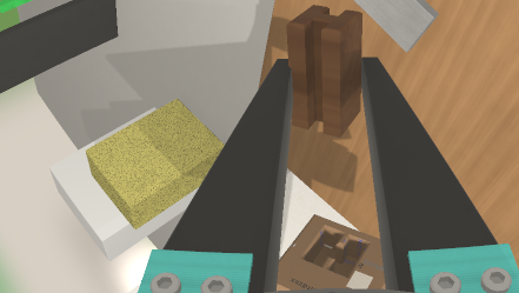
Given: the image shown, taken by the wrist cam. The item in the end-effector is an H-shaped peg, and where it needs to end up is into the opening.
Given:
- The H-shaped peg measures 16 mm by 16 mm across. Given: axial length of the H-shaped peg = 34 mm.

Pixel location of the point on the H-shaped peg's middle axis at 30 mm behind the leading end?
(325, 30)

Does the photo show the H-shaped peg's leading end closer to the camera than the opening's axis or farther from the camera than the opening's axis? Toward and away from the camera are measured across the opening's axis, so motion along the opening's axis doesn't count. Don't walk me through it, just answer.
Farther

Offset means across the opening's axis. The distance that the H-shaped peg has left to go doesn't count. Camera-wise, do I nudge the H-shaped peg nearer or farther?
nearer

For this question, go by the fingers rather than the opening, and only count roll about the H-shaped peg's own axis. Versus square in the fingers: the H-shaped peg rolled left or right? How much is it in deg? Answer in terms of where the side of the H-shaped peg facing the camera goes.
Left, 25.4°

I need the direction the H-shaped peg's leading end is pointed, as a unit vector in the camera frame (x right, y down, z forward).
[0.02, 0.88, 0.47]

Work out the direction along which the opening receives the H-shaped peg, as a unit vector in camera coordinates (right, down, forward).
[-0.03, 0.87, 0.49]

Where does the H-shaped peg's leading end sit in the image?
(327, 119)

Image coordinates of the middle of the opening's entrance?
(336, 250)

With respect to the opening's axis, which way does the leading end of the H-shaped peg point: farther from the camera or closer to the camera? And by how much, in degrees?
Closer, 0.9°

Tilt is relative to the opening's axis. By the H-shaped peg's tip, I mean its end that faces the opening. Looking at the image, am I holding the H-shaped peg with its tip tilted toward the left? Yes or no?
No

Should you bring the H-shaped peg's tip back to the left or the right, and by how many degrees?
The left, 3.3°

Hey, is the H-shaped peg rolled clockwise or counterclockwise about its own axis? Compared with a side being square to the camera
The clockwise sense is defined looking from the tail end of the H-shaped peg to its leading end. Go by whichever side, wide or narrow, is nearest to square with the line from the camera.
Clockwise

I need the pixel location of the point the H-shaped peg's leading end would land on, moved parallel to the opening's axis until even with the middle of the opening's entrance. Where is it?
(320, 238)

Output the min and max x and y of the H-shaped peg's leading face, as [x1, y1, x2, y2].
[295, 104, 357, 136]
